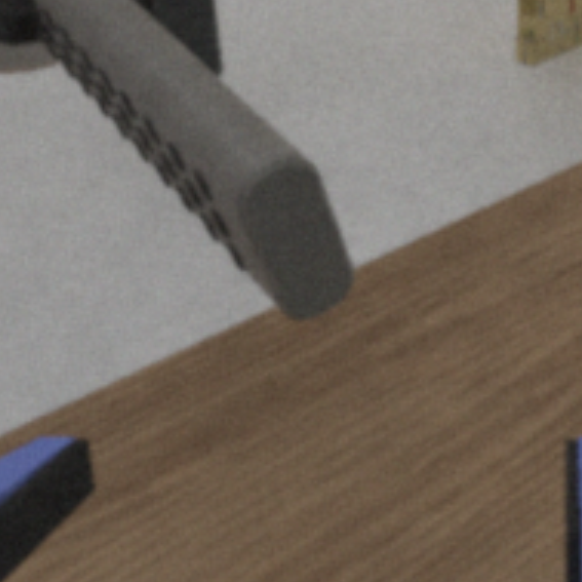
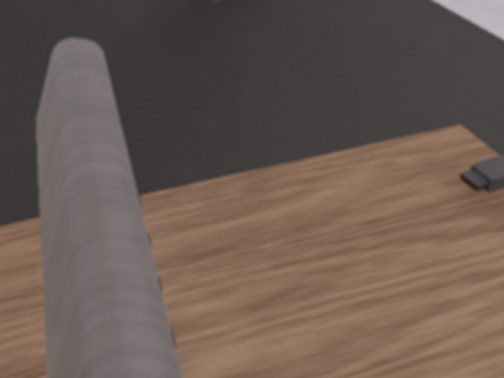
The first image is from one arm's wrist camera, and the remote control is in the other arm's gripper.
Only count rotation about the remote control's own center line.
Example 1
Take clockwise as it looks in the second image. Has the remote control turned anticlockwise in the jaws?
no
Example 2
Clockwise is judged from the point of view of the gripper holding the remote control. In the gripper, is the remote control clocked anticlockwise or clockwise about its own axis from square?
clockwise
